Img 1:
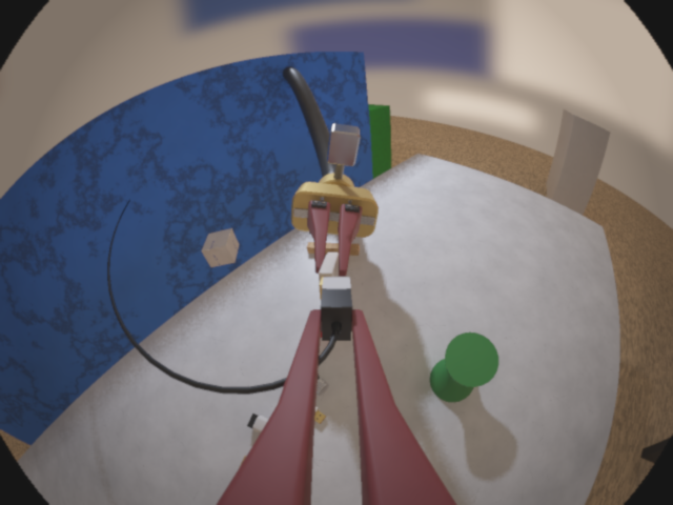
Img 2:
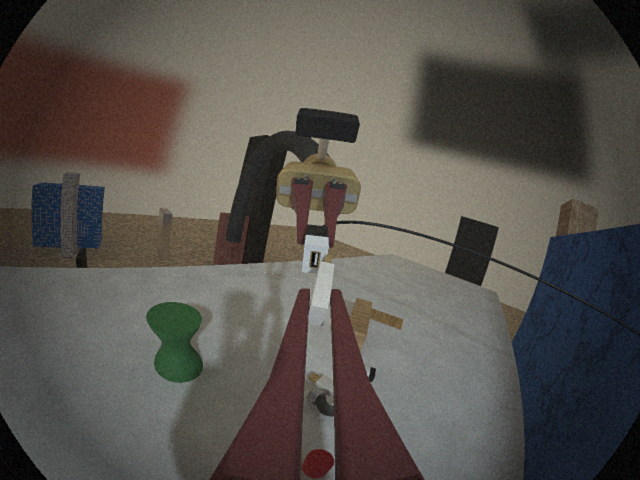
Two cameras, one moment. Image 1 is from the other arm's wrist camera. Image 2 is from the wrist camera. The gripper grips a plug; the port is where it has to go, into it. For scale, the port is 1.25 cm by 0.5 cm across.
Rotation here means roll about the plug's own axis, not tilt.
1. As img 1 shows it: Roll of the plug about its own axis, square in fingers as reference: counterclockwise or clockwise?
Counterclockwise
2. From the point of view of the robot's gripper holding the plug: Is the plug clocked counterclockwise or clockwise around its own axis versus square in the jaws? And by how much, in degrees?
Clockwise, 9°
